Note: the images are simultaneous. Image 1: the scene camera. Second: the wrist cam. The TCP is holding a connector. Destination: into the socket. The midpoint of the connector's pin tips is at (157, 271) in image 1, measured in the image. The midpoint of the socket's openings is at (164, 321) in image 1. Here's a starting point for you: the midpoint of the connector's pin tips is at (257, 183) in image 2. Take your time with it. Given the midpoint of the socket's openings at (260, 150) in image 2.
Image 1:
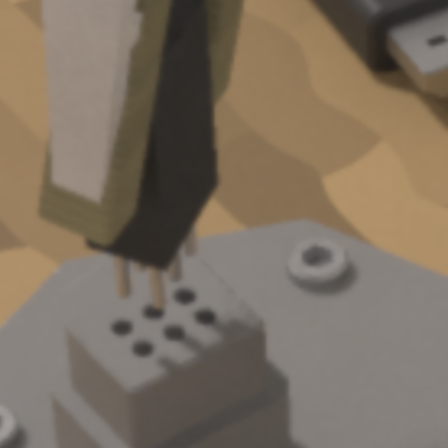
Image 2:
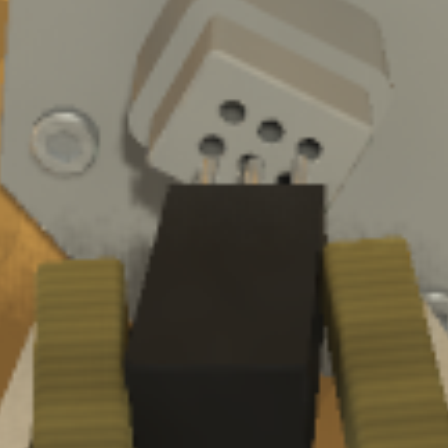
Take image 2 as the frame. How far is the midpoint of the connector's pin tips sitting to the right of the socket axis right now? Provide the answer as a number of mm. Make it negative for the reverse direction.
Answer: -0.3
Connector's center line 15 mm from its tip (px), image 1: (147, 159)
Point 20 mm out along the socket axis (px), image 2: (261, 268)

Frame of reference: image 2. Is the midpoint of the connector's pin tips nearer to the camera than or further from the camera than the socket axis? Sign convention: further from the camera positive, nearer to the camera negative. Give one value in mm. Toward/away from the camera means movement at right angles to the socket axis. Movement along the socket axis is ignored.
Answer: -0.2
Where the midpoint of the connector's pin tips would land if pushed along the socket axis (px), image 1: (161, 322)
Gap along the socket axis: 6.6 mm
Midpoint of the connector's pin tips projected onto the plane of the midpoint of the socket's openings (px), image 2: (256, 148)

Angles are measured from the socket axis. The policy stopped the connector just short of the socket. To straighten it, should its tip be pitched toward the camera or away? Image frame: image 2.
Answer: Its tip should be pitched away from the camera.

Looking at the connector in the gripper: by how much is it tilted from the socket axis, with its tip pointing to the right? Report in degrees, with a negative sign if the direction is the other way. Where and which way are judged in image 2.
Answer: 5

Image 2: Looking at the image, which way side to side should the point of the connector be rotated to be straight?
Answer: Left

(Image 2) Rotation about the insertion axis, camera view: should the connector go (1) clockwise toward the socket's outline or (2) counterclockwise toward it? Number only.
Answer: 1

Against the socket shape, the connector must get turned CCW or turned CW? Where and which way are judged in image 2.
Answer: CW
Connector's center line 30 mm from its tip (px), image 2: (220, 403)
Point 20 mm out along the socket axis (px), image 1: (152, 161)
